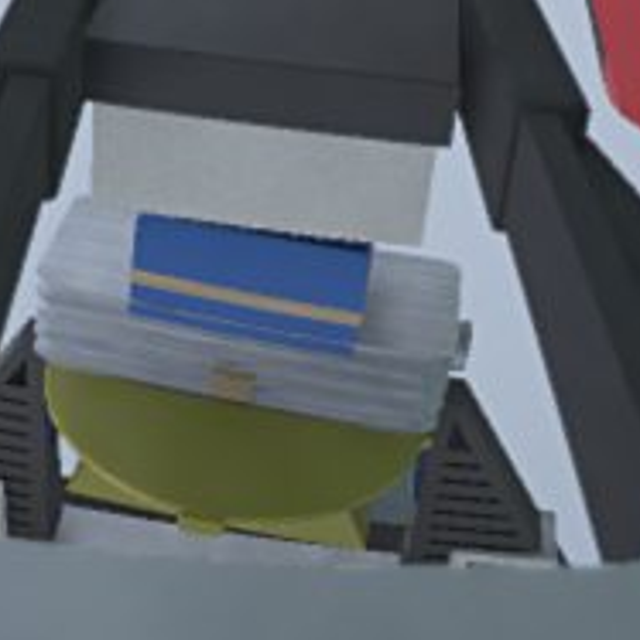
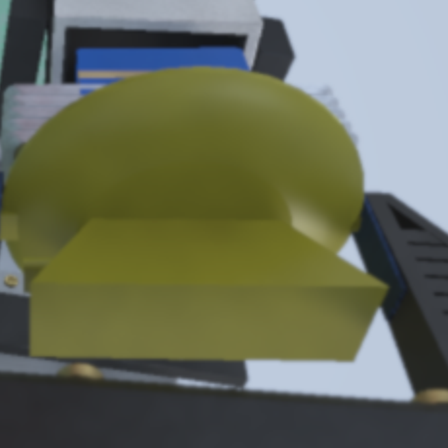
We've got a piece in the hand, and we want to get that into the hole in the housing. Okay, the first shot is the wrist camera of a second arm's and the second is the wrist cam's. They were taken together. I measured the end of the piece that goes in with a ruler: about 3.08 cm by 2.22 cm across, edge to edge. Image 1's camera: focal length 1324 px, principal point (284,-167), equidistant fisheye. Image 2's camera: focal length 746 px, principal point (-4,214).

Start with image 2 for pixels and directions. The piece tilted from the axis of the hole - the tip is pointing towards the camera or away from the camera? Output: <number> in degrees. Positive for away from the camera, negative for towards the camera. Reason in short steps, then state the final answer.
Tip at (151,95)
50 mm back along its center line: (188,276)
If it were straight, that would be at (174,274)
The difference has a component of 2.9 px away from the camera
At about 4.63 px/mm, that's 2.9 / 4.63 = 0.6 mm
Its rear end leans asin(0.6 / 50) = 1° that way, so its tip points towards the camera
Answer: -1
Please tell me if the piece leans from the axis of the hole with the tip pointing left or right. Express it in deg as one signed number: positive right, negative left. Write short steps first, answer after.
Tip at (151,95)
50 mm back along its center line: (188,276)
If it were straight, that would be at (174,274)
The difference has a component of 14.3 px right
At about 6.84 px/mm, that's 14.3 / 6.84 = 2.1 mm
Its rear end leans asin(2.1 / 50) = 2° that way, so its tip points left
Answer: -2
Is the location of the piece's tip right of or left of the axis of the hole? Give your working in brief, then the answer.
Tip at (151,95), hole at (146,89)
Gap along the axis ≈ 6.2 mm
Pushed straight in, it lands at (149,79)
Its miss has a component of 4.2 px right
Scale that way ≈ 4.94 px/mm
Offset = 4.2 / 4.94 = 0.9 mm
Answer: Right
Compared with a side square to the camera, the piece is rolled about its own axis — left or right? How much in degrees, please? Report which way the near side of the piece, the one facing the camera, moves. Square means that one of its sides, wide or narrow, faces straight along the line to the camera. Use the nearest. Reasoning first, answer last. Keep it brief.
Across its tip, its midline runs from (78,95) to (226,95)
Square to the camera, that would run from (80,112) to (226,78)
So it's rolled about 16° right
Answer: Right, 16°
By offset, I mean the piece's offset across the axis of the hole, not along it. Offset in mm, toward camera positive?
2.3 mm
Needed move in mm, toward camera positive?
-2.3 mm
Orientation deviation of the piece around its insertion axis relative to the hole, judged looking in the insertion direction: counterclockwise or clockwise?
counterclockwise
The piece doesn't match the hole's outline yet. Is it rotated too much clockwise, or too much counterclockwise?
It's rotated too much counterclockwise.
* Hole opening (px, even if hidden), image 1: (270,162)
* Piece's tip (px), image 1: (267,190)
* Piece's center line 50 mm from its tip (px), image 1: (229,449)
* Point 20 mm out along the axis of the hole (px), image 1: (259,281)
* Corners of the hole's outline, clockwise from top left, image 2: (69,31), (242,38), (217,142), (62,134)
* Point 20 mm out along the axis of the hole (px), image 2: (153,145)
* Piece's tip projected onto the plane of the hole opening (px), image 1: (270,152)
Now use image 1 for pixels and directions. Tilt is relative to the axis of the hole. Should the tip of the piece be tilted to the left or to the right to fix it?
The tip should be tilted to the left.
